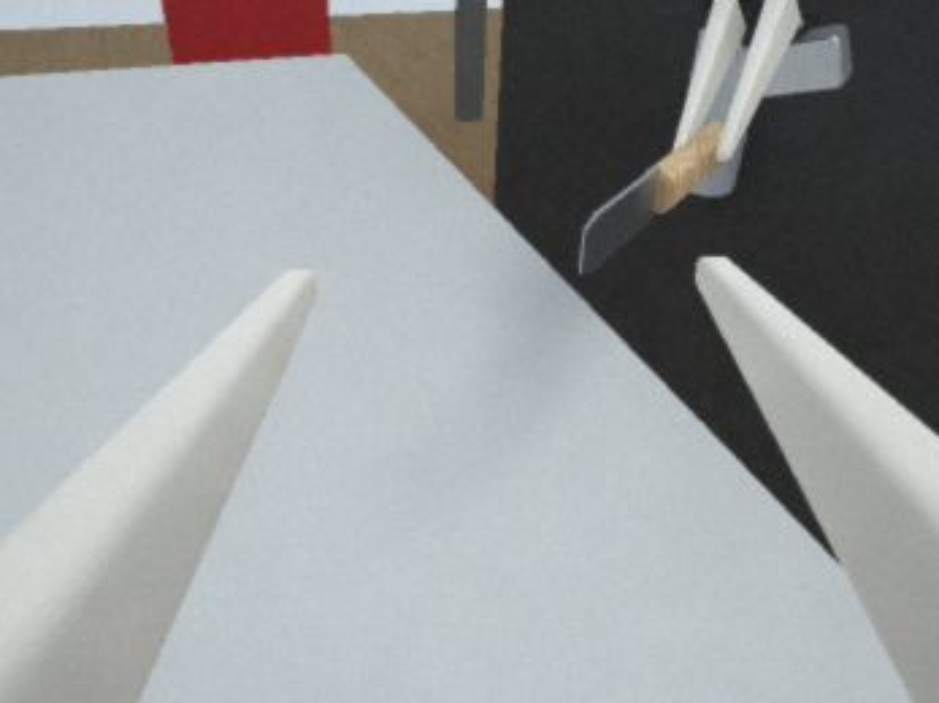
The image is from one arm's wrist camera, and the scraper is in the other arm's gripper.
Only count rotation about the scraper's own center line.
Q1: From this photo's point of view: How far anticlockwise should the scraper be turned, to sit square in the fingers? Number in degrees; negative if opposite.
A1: +18
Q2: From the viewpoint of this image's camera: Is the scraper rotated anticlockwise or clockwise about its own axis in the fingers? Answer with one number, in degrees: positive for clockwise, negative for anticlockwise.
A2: +18
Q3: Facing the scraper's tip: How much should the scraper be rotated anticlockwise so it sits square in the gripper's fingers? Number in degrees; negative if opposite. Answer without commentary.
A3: +18
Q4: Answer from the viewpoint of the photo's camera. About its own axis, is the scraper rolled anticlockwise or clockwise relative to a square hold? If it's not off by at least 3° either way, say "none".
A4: Clockwise
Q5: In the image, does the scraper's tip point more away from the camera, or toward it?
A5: Toward
